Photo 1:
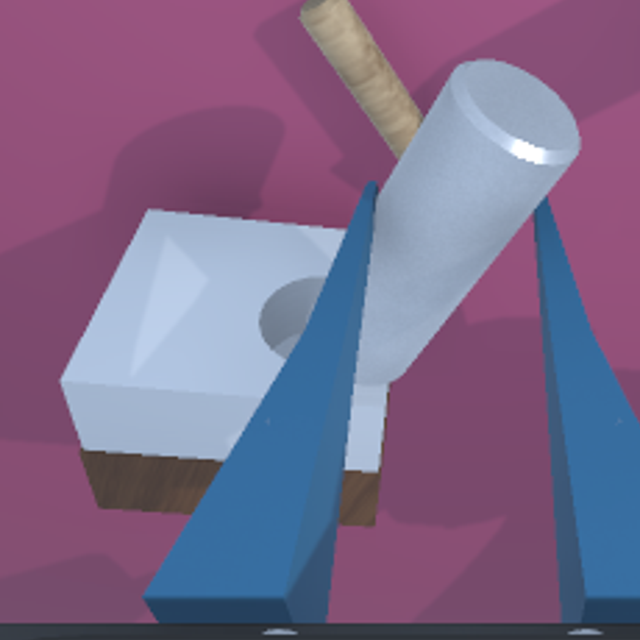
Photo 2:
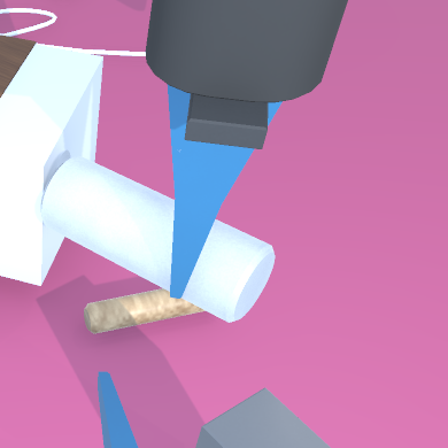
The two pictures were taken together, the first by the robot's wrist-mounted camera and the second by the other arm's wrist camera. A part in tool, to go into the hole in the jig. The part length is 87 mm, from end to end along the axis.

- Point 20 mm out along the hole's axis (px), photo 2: (105, 199)
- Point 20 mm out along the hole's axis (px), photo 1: (318, 268)
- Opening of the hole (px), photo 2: (59, 188)

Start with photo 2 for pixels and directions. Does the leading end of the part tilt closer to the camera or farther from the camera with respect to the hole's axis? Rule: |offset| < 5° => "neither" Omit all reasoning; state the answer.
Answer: Farther
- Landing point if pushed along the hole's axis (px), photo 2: (50, 188)
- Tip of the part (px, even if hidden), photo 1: (358, 338)
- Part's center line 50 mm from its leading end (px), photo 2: (167, 243)
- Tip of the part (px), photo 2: (61, 190)

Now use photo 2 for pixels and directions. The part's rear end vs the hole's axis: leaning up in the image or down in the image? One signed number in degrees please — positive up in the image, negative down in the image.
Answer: -12
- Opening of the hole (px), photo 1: (318, 318)
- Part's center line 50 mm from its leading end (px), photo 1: (441, 219)

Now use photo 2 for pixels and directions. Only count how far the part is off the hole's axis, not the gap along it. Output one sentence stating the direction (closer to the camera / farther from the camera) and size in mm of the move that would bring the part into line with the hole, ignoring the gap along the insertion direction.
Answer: Move it 15.5 mm farther from the camera.
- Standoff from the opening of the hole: 0.0047 m
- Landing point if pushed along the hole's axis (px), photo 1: (357, 349)
